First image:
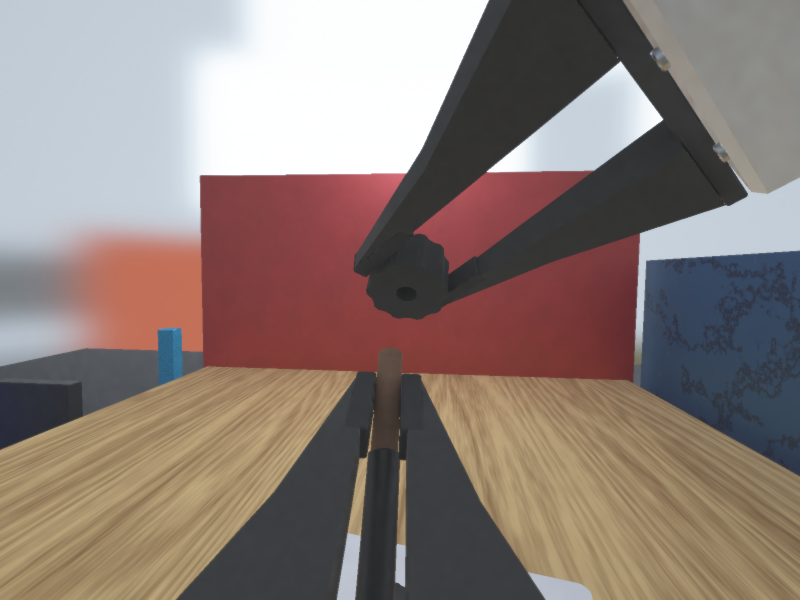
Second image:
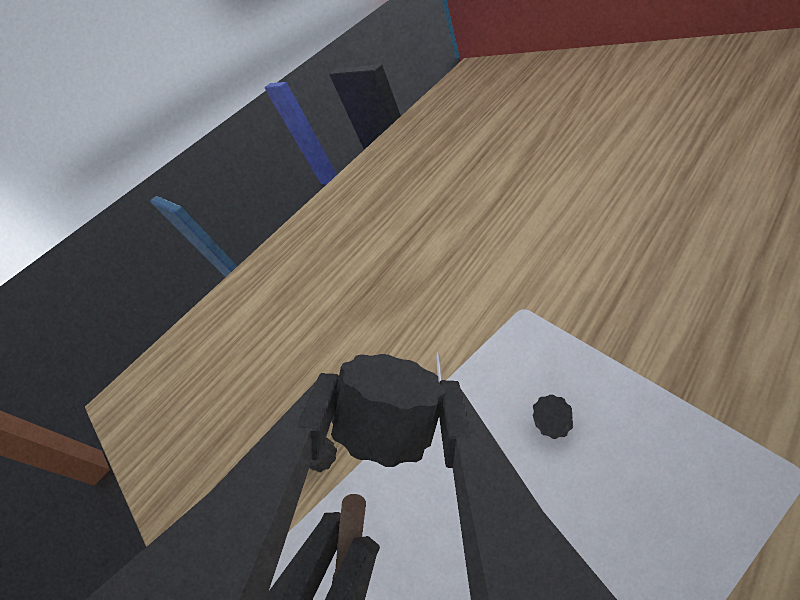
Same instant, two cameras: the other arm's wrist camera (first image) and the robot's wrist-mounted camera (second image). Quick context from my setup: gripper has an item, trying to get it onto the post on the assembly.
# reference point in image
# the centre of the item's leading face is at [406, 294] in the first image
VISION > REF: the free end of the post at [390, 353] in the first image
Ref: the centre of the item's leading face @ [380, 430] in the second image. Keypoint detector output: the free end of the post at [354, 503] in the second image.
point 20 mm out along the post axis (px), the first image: [393, 306]
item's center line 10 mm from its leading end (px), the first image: [409, 276]
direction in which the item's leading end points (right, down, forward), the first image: [-0.11, 0.74, -0.67]
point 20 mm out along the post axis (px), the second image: [359, 451]
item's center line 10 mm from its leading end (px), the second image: [387, 402]
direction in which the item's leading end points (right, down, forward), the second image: [-0.22, 0.94, 0.26]
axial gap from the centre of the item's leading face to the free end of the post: 29 mm
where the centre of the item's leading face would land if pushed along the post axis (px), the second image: [371, 505]
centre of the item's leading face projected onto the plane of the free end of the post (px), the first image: [403, 359]
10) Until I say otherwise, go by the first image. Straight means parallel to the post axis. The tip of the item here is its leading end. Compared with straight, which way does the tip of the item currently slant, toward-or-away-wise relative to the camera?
Toward the camera
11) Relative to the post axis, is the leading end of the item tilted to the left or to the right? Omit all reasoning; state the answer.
left
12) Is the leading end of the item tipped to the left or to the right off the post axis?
left
